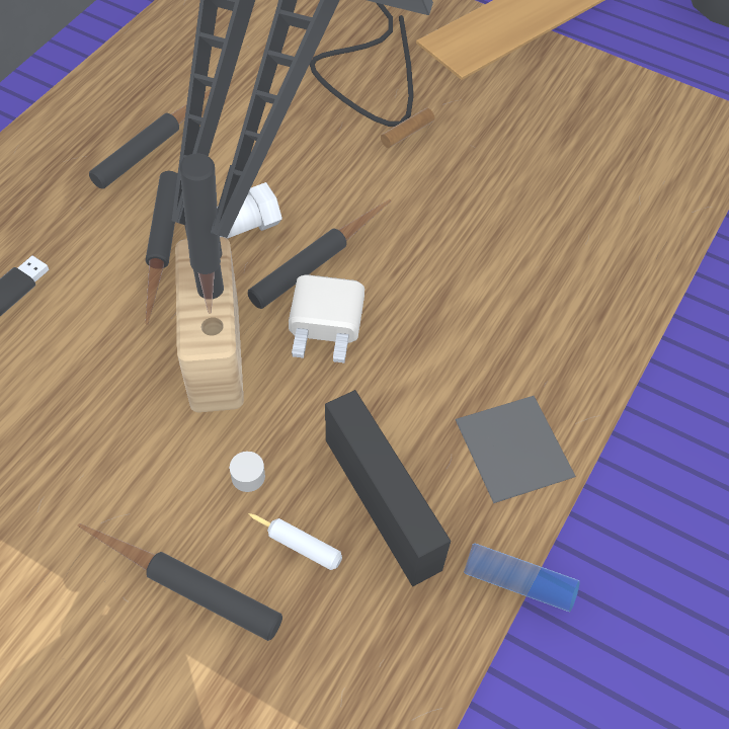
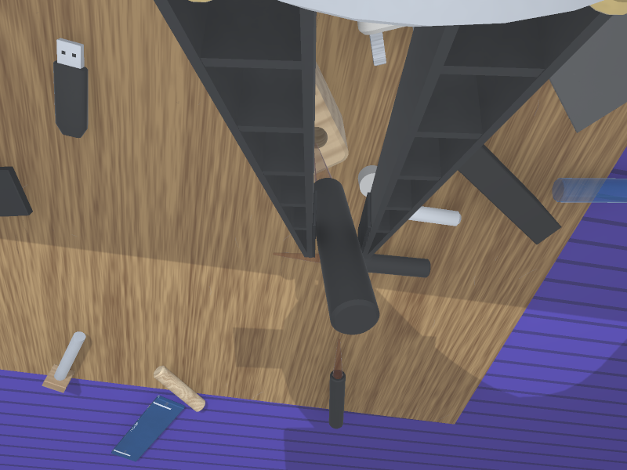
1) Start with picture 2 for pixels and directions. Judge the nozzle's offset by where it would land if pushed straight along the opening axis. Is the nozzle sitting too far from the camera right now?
No

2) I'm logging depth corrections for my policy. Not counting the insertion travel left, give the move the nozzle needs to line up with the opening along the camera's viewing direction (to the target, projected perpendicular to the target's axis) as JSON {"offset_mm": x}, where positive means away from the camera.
{"offset_mm": 0.9}

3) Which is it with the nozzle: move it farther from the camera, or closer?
Move it farther from the camera, 0.9 mm.

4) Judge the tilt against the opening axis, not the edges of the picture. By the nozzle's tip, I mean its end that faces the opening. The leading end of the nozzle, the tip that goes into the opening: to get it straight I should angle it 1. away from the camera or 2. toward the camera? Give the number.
1

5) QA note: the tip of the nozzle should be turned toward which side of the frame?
Right
